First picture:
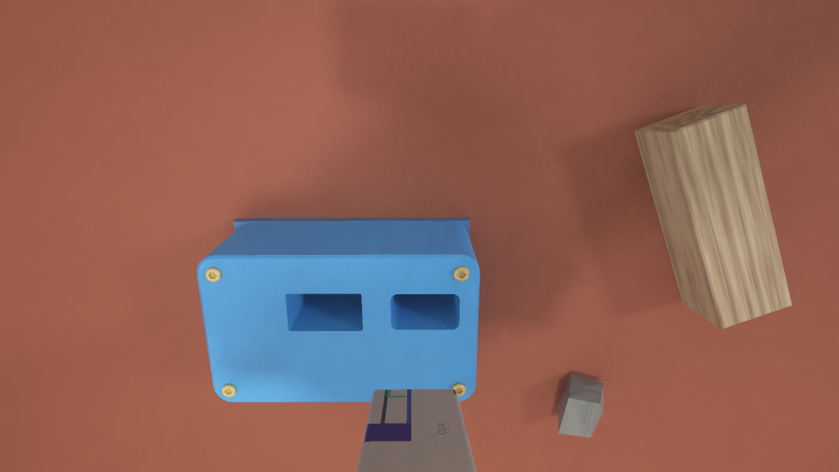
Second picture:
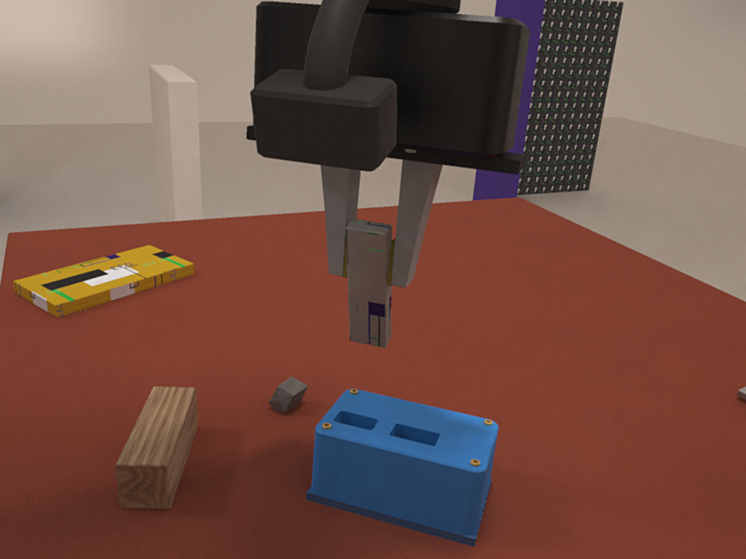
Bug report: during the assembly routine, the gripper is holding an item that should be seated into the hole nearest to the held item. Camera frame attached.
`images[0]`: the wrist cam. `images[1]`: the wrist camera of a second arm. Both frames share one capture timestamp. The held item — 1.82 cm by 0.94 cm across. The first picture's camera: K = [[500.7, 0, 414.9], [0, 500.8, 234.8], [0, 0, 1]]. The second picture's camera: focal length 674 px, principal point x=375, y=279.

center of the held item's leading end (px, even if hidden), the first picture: x=414, y=409
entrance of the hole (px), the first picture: x=425, y=312
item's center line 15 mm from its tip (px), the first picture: x=415, y=441
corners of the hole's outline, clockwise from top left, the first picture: x=390, y=294, x=460, y=293, x=459, y=329, x=391, y=330
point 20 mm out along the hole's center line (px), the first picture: x=426, y=346
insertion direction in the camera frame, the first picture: [0.00, -0.30, 0.95]
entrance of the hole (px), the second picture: x=356, y=420
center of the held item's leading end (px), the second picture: x=370, y=339
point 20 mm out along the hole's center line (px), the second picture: x=359, y=383
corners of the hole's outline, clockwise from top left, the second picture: x=340, y=410, x=379, y=419, x=372, y=430, x=332, y=421
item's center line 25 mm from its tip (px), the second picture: x=369, y=295
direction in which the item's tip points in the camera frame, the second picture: [0.01, 0.85, 0.53]
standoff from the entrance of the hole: 43.1 mm
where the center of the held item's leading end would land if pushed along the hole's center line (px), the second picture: x=363, y=419
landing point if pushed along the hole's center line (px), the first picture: x=415, y=318
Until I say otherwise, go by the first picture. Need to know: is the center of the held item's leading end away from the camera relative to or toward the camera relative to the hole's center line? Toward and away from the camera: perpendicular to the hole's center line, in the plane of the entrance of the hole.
away
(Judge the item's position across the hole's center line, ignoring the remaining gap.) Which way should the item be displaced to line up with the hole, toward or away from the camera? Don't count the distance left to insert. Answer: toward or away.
toward
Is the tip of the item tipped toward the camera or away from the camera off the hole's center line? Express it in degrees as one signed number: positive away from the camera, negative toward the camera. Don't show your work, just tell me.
15
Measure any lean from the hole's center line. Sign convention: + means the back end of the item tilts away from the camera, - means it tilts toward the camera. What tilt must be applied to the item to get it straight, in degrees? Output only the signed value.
+15
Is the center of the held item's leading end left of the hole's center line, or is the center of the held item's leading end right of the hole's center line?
left
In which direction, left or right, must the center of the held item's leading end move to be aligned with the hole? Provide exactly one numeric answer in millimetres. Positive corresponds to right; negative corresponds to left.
3.0
